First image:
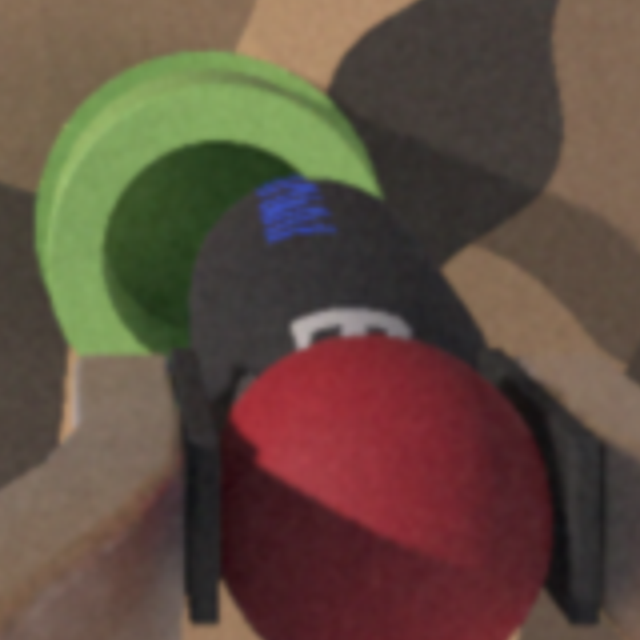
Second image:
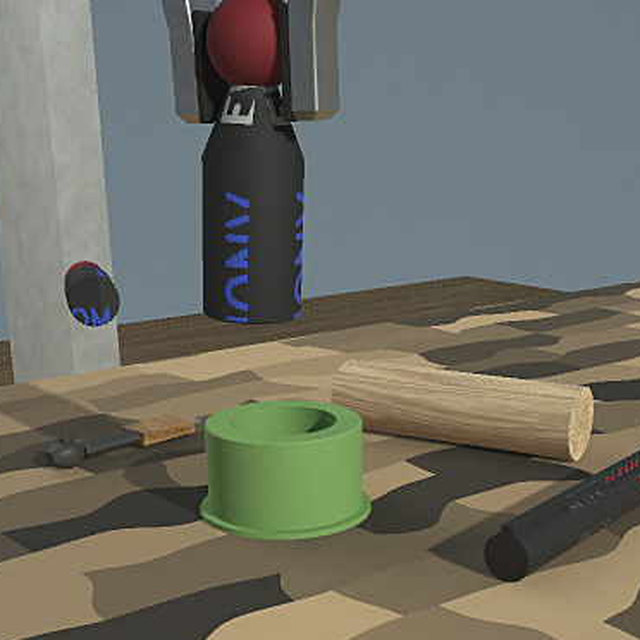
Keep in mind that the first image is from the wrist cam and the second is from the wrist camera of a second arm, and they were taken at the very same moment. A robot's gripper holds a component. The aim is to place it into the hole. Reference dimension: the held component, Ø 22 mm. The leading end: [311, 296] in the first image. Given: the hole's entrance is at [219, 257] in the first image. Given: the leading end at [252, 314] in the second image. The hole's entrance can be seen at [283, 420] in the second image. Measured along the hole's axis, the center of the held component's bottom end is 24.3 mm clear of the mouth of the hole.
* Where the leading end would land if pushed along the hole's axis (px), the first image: [284, 247]
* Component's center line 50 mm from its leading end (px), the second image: [253, 77]

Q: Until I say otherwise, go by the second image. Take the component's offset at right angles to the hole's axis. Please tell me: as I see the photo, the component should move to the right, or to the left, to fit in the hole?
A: To the right

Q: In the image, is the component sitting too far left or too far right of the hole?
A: Left
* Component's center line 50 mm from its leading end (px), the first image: [364, 471]

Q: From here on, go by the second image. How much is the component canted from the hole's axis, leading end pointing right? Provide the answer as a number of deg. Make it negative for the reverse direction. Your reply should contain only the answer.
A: -2.7

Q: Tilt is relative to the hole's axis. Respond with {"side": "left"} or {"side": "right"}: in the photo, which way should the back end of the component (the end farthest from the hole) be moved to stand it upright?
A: {"side": "left"}

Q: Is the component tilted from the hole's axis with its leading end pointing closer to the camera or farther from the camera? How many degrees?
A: Farther, 1.5°

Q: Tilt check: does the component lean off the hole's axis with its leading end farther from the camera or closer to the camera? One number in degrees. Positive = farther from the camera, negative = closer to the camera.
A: 1.5
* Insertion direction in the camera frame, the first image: [0.02, -0.02, 1.00]
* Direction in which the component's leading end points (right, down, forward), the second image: [-0.04, 0.93, 0.37]
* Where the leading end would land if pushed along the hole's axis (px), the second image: [256, 418]
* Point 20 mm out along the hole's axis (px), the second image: [280, 334]

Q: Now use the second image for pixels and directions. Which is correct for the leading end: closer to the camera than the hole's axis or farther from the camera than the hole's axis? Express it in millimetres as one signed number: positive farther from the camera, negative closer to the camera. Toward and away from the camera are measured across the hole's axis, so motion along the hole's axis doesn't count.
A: 3
